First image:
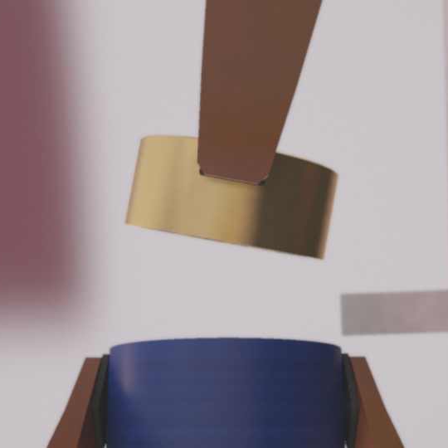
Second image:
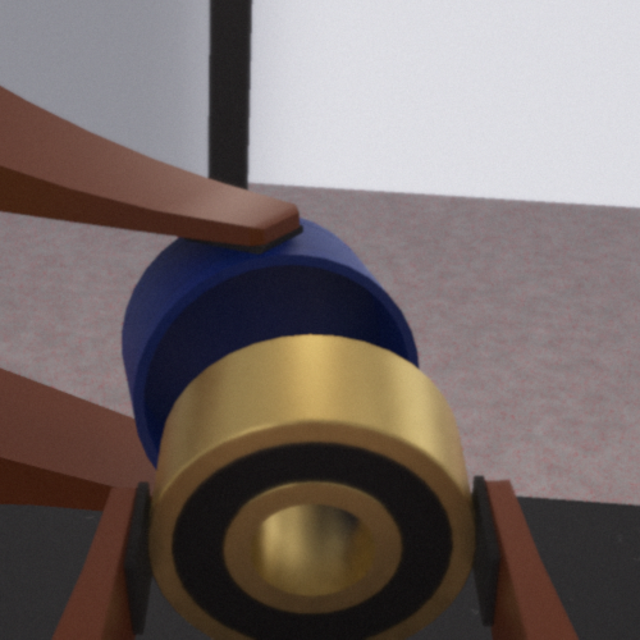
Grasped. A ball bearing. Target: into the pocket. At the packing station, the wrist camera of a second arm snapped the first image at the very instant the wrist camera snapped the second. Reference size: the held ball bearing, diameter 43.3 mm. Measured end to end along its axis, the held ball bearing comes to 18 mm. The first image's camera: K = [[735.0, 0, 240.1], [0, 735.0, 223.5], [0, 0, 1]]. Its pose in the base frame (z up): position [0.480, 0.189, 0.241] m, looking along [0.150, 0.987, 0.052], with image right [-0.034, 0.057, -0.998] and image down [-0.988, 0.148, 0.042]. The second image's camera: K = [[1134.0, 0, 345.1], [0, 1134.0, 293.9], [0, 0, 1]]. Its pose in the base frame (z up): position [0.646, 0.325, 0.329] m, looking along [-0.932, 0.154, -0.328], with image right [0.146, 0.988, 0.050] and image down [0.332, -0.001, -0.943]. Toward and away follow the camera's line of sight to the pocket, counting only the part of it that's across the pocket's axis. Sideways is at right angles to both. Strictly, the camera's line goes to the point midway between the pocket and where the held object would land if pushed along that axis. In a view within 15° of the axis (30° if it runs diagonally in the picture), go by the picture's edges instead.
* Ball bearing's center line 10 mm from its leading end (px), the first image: (232, 196)

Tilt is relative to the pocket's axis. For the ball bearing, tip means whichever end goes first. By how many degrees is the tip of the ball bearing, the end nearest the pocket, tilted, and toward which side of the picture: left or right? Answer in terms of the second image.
16° to the right

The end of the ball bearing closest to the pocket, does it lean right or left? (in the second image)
It leans right.

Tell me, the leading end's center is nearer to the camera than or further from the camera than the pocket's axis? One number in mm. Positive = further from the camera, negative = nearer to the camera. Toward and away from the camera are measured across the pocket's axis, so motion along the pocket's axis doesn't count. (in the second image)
0
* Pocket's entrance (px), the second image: (280, 392)
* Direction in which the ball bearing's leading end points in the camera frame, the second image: [-0.03, -0.53, 0.85]
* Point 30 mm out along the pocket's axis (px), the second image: (325, 485)
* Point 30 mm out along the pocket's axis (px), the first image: (226, 211)
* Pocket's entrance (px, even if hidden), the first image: (225, 350)
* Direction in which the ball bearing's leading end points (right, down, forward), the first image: [-0.18, 0.98, -0.04]

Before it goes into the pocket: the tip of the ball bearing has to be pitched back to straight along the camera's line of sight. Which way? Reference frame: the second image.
Away from the lens
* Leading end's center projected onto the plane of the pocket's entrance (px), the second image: (279, 391)
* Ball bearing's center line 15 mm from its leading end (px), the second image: (312, 532)
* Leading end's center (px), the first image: (224, 242)
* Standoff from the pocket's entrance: 23 mm
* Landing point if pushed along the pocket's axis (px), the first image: (224, 350)
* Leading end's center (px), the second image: (311, 459)
